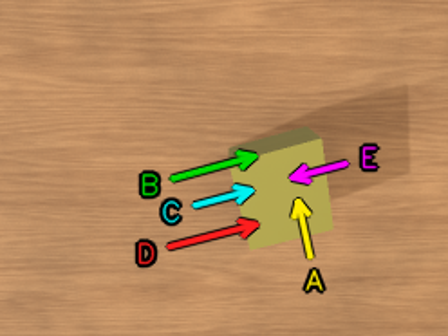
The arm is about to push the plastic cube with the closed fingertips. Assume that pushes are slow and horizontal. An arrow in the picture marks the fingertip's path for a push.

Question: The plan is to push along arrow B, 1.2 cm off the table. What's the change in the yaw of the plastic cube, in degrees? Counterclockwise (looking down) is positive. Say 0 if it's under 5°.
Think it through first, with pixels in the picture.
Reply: The push goes from [172, 178] to [254, 156].
In the picture, it goes mostly right.
The center of mass is at [278, 187]. Projected to the push's height, it's at [277, 182].
The push's line passes above the center of mass.
Pushing right, above the center of mass, turns it clockwise.
Answer: -28
